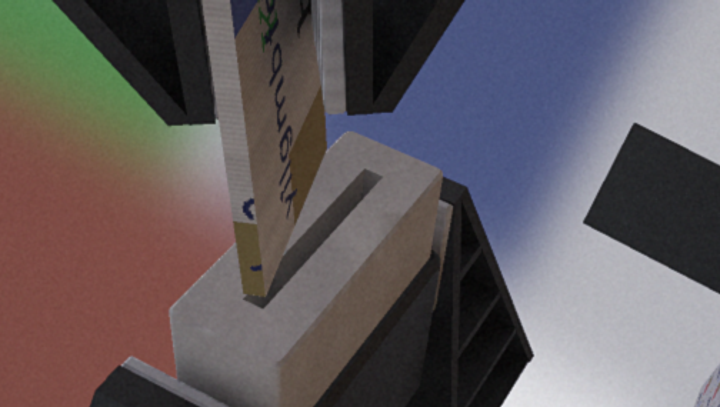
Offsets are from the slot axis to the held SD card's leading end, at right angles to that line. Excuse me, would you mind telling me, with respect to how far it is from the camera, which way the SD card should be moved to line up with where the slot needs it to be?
Farther from the camera

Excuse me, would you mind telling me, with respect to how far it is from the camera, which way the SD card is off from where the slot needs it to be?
Too near the camera

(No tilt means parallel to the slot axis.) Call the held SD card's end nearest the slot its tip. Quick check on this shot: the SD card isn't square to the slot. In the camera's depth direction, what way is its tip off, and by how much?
Toward the camera, 5°

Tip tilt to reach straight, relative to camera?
5° away from the camera.

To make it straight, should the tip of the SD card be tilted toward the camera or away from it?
The tip should be tilted 5° away from the camera.

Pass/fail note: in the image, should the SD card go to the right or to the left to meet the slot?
To the right

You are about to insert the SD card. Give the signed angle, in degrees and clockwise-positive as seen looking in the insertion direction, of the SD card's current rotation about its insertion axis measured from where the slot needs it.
-18°

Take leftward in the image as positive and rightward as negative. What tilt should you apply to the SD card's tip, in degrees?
5°
